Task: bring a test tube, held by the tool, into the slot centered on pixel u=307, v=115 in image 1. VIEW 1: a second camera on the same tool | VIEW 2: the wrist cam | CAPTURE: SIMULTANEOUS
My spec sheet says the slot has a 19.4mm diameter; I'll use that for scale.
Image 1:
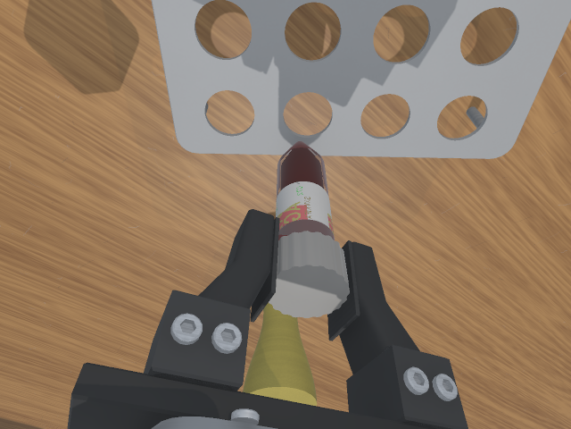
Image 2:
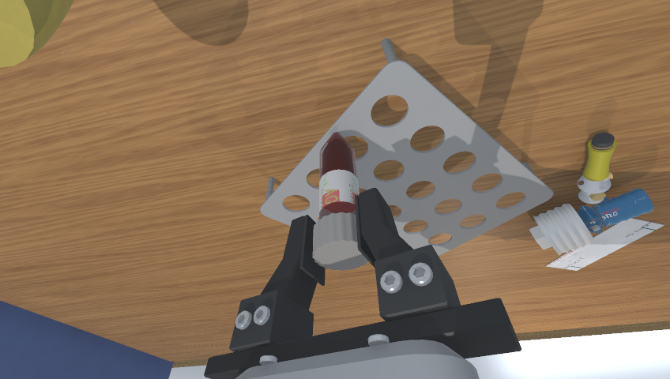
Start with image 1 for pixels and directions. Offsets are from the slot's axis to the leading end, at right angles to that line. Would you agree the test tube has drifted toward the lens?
No

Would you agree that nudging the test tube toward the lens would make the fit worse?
No

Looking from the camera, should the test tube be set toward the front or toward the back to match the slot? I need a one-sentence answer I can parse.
It should be set toward the front.

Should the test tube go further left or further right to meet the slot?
right

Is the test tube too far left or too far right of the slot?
left

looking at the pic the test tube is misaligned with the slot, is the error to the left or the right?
to the left
